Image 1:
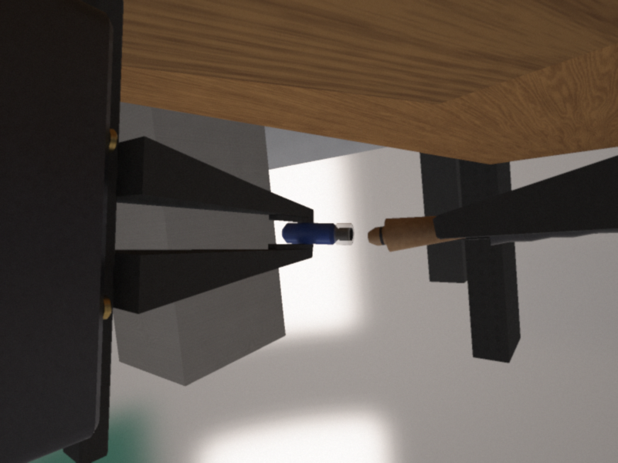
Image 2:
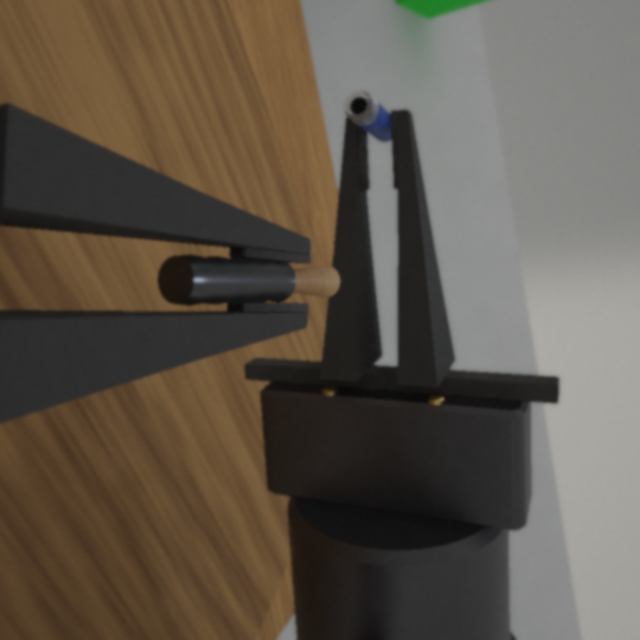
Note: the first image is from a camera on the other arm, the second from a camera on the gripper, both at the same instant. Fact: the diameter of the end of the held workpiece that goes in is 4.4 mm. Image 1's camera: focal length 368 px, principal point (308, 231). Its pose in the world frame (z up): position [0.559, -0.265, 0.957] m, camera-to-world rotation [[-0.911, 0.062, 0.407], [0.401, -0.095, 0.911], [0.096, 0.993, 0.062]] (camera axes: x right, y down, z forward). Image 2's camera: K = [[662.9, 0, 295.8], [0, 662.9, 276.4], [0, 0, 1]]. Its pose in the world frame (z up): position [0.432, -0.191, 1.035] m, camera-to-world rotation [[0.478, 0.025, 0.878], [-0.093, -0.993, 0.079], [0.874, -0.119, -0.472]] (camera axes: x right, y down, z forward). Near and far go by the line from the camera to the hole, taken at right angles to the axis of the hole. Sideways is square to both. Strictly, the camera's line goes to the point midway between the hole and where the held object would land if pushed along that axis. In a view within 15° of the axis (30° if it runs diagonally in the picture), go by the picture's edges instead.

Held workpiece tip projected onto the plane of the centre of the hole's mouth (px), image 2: (360, 283)
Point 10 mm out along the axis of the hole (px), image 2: (346, 95)
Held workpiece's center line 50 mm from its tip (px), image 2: (204, 280)
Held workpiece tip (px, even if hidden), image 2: (334, 281)
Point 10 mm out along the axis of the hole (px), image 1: (377, 234)
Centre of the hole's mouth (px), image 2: (358, 105)
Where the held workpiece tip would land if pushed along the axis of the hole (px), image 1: (295, 235)
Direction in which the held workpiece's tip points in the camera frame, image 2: [0.53, 0.01, 0.85]
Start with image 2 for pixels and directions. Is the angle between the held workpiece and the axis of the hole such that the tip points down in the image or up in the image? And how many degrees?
Up, 5°
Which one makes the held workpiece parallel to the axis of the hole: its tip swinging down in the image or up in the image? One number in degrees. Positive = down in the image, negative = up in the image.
5
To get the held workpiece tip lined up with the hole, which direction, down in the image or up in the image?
Up
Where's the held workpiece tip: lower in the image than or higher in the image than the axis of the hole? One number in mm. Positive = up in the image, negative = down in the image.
-43.9
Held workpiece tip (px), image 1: (369, 237)
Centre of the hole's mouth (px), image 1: (351, 234)
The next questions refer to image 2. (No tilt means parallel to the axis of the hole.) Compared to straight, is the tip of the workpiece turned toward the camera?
Yes
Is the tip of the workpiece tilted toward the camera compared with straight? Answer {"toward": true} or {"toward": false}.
{"toward": true}
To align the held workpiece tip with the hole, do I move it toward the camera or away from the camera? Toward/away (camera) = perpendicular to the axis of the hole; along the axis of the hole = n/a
Away
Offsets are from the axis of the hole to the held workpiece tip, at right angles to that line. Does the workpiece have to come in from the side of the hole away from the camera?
No
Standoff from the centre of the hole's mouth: 19.6 mm
